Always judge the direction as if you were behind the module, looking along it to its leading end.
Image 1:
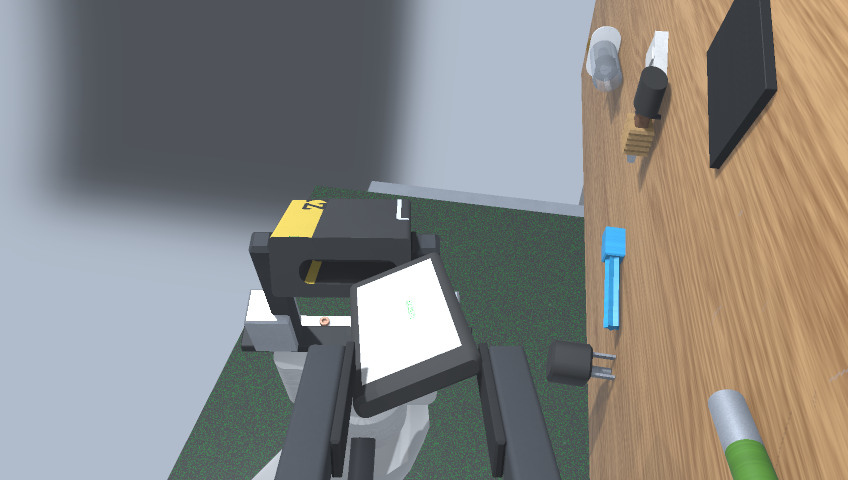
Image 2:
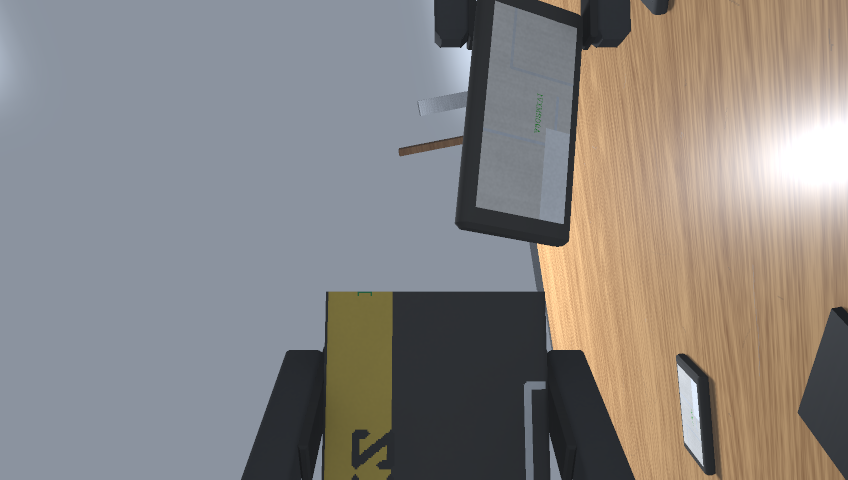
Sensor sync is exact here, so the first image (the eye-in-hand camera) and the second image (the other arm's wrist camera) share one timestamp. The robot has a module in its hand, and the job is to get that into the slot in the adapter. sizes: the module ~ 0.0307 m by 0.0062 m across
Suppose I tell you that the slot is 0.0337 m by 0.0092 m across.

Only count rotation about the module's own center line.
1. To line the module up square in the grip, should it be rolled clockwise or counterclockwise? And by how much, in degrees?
22 degrees clockwise
